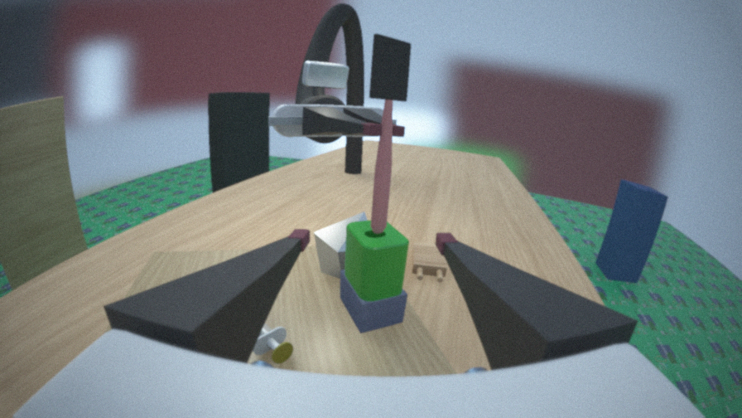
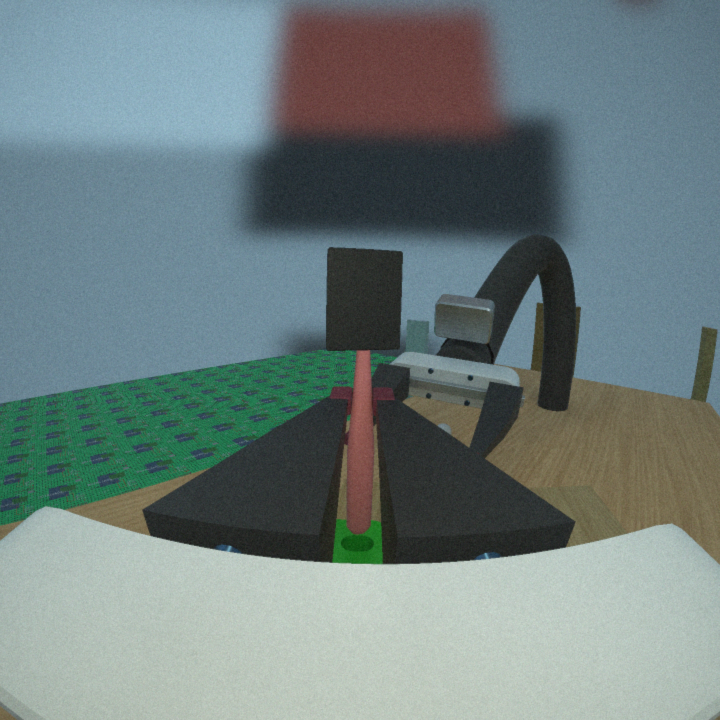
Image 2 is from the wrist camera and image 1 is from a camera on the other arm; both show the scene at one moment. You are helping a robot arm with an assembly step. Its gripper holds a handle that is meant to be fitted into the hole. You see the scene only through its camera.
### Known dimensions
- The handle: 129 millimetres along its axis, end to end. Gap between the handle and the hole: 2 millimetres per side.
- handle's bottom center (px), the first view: [378, 231]
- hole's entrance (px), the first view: [375, 233]
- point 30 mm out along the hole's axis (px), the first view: [378, 193]
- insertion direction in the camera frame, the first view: [-0.07, 0.94, 0.35]
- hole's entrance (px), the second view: [357, 543]
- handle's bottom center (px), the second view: [358, 531]
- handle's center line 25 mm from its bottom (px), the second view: [359, 488]
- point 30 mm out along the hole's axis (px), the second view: [358, 492]
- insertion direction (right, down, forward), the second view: [-0.02, 0.98, 0.20]
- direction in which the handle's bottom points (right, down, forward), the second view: [-0.02, 0.98, 0.20]
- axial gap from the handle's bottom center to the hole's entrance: 4.0 mm
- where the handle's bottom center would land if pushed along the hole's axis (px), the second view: [358, 537]
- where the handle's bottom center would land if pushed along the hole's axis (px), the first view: [377, 236]
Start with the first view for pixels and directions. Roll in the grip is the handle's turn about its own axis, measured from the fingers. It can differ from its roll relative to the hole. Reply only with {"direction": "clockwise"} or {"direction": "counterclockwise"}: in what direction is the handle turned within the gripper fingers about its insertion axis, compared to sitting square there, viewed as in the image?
{"direction": "counterclockwise"}
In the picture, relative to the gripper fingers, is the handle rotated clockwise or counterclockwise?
It's rotated counterclockwise.
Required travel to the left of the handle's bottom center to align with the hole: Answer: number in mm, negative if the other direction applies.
1.9
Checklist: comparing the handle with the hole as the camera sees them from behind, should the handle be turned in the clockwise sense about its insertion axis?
Yes
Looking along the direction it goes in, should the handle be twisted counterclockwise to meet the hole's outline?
No.
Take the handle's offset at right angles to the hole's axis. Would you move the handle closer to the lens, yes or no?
No
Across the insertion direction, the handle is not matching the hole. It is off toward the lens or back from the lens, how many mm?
Toward the lens, 4.4 mm.
